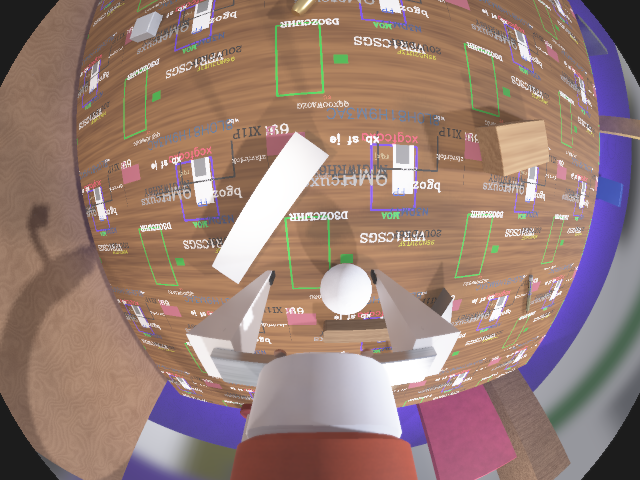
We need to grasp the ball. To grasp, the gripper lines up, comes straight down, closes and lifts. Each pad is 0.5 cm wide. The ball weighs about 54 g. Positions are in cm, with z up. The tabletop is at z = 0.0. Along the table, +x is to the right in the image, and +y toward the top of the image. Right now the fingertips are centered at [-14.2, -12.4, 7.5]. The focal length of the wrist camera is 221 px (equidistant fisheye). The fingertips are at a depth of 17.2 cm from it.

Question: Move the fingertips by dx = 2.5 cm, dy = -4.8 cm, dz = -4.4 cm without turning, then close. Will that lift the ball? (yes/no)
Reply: yes

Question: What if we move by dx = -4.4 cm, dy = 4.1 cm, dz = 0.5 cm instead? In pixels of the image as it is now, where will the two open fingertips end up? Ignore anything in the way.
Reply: [214, 227] and [315, 225]

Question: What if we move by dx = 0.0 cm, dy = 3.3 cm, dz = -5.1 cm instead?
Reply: [283, 216] and [362, 215]

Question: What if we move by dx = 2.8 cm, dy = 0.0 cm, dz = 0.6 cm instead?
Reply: [310, 278] and [405, 275]

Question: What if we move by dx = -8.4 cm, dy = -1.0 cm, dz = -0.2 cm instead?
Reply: [191, 277] and [268, 280]

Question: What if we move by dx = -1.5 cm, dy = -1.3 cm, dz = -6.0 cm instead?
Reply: [273, 254] and [343, 254]

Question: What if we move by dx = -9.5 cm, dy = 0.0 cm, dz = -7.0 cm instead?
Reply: [209, 239] and [270, 239]

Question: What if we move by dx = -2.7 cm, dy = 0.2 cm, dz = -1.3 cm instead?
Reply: [247, 262] and [335, 262]

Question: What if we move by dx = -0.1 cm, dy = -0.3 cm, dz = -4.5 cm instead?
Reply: [282, 252] and [359, 251]
